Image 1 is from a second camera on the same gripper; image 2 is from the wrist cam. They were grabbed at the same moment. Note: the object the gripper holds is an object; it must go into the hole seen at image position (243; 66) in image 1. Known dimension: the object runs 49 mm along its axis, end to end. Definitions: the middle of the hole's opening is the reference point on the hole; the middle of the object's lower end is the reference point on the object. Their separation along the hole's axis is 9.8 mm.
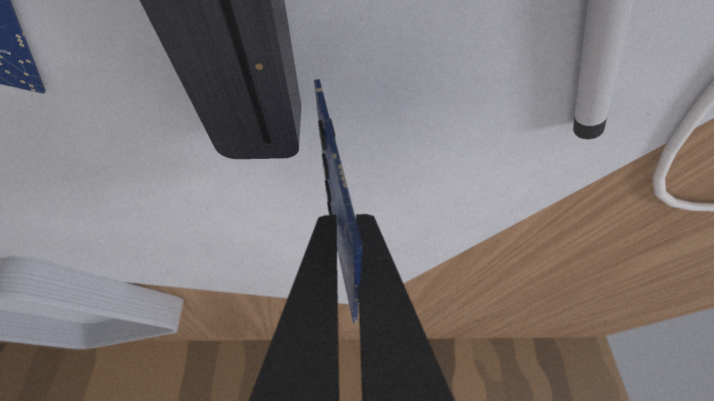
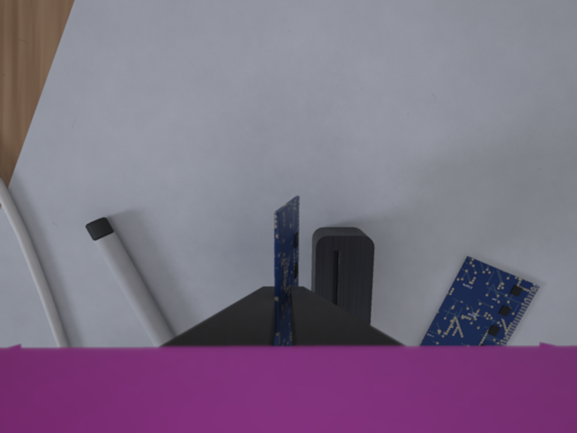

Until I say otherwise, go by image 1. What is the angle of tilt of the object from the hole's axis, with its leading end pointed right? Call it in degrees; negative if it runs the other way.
-11
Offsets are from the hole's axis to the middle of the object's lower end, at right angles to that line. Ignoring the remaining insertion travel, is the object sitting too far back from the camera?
Yes.
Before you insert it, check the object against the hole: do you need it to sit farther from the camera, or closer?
Closer
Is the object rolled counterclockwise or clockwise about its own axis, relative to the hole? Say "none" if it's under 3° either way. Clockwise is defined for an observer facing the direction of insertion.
none
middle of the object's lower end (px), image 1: [324, 158]
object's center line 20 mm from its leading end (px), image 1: [336, 206]
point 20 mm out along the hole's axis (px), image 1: [234, 118]
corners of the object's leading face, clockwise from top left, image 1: [314, 83], [319, 82], [331, 205], [327, 206]
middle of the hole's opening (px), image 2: [334, 313]
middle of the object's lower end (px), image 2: [297, 264]
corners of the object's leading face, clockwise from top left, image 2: [296, 198], [299, 198], [298, 326], [295, 326]
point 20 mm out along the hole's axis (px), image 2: [341, 332]
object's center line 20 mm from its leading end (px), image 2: [290, 279]
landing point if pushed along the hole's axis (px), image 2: [296, 258]
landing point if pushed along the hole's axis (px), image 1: [324, 136]
